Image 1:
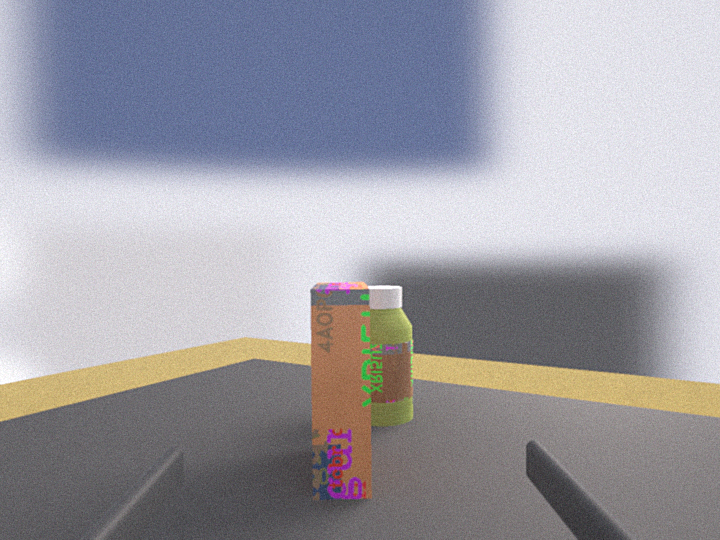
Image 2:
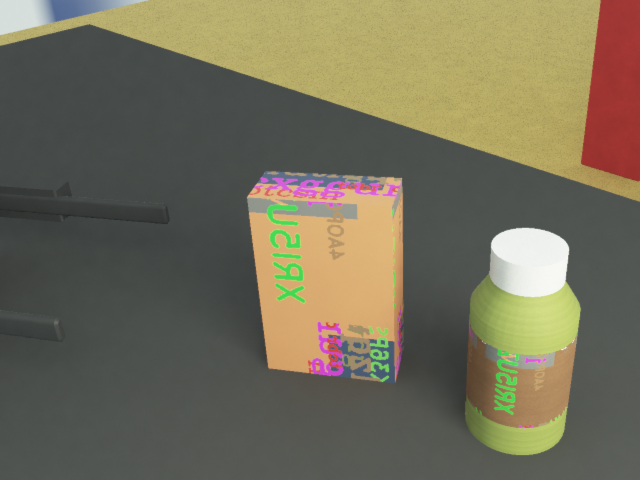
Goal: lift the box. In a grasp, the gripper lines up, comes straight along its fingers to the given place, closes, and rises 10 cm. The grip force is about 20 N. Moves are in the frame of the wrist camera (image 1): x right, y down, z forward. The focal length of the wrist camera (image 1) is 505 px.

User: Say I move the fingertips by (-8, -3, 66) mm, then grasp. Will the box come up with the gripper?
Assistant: No.

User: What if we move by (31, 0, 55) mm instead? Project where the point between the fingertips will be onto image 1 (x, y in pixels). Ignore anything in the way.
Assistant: (432, 409)

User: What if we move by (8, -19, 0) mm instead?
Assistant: (382, 396)

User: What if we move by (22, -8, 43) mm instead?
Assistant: (414, 398)

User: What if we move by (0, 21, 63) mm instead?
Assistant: (356, 454)

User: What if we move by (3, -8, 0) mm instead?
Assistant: (365, 433)

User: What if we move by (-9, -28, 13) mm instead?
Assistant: (328, 359)

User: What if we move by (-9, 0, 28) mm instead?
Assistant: (329, 431)
